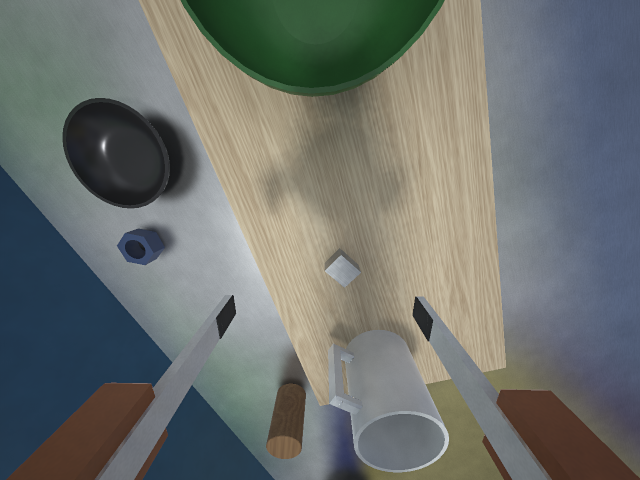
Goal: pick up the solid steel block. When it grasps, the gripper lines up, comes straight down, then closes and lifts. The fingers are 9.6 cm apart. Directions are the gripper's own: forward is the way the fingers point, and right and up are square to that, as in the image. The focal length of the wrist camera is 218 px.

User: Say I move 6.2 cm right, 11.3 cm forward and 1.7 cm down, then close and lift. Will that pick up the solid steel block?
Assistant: No.

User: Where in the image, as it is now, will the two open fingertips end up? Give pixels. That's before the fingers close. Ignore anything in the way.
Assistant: (337, 254) and (429, 255)
